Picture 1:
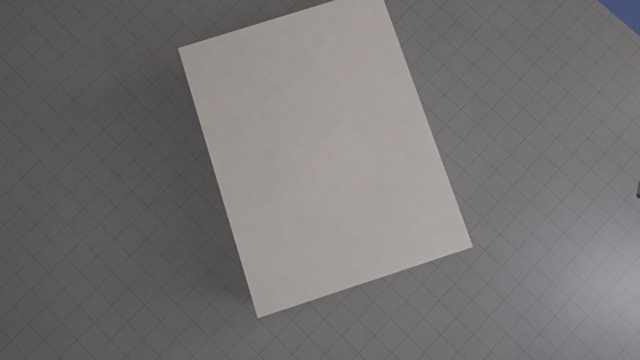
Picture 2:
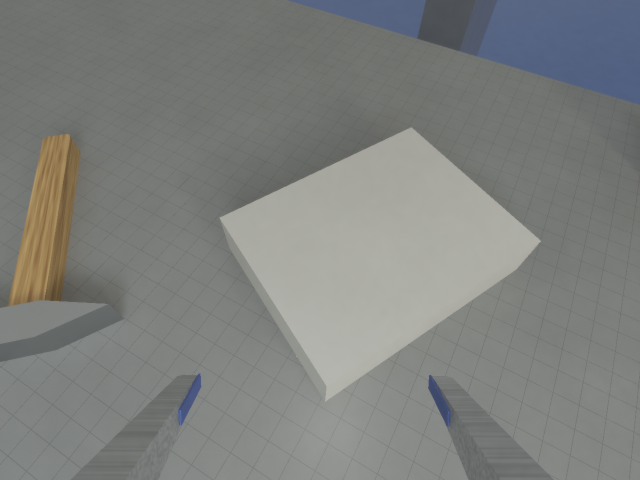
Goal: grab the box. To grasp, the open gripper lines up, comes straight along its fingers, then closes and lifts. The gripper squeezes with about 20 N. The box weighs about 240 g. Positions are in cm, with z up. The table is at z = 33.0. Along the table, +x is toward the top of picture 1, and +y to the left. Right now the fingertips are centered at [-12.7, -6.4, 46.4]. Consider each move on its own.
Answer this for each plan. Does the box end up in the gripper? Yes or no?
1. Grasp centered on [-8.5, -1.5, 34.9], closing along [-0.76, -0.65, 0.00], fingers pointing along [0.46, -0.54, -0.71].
No
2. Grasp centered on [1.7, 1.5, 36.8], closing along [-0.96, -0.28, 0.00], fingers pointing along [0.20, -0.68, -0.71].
No
